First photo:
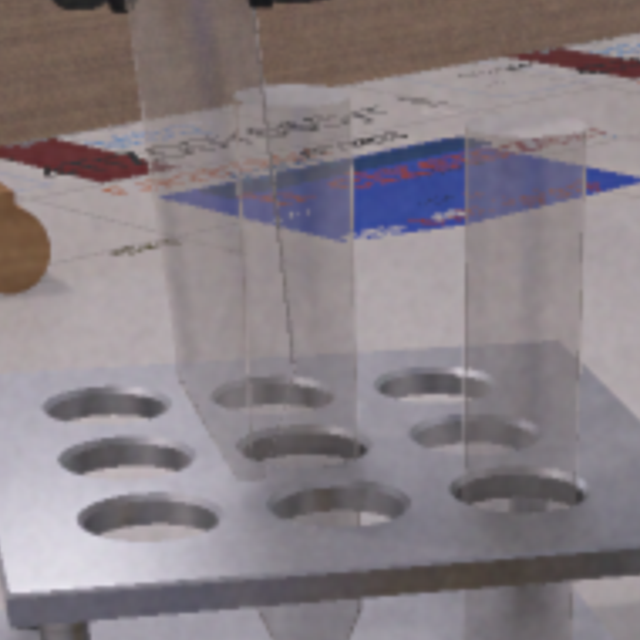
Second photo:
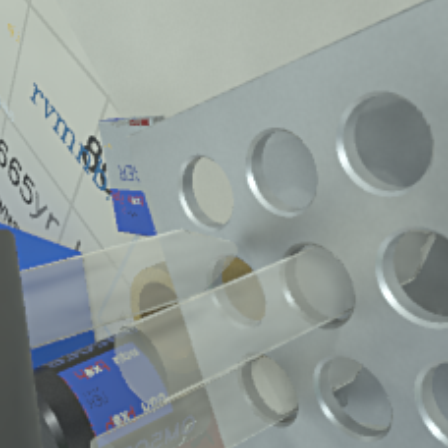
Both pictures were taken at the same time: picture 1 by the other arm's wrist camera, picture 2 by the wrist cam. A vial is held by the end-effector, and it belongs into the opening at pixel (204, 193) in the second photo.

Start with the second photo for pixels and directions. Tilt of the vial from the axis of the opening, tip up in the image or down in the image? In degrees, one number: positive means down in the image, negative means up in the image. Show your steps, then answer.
Tip at (231, 249)
30 mm back along its center line: (97, 288)
If it were straight, that would be at (99, 301)
The difference has a component of 12.9 px up in the image
At about 6.05 px/mm, that's 12.9 / 6.05 = 2.1 mm
Its rear end leans asin(2.1 / 30) = 4° that way, so its tip points down in the image
Final answer: +4

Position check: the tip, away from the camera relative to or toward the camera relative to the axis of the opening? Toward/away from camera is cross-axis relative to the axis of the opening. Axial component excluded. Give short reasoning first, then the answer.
The second photo: tip at (231, 249), opening at (204, 193)
The first photo: tip at (250, 477), opening at (150, 516)
Let g be the gap along the axis, d the offset away from the second photo's camera, and s the offset downward in the second photo
s ≈ 11.6 mm
In the second photo it looks -1.4 mm out along the axis: 0.77 g + 0.64 d - 0.03 s = -1.4
In the first photo it looks 3.6 mm out along the axis: 0.94 g - 0.32 d + 0.06 s = 3.6
Solving: g = 1.8 mm, d = -3.8 mm
Final answer: Toward

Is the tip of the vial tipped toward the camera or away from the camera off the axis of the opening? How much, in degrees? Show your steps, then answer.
Tip at (231, 249)
30 mm back along its center line: (97, 288)
If it were straight, that would be at (99, 301)
The difference has a component of 2.5 px toward the camera
At about 2.96 px/mm, that's 2.5 / 2.96 = 0.8 mm
Its rear end leans asin(0.8 / 30) = 2° that way, so its tip points away from the camera
Final answer: Away, 2°
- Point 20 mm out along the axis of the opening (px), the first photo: (137, 321)
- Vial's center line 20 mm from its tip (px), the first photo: (226, 285)
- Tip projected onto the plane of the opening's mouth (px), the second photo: (239, 246)
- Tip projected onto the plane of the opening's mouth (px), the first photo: (250, 493)

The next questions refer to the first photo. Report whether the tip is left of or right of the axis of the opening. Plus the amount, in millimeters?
Right, 10.5 mm

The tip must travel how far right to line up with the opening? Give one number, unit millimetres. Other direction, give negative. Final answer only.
-10.5
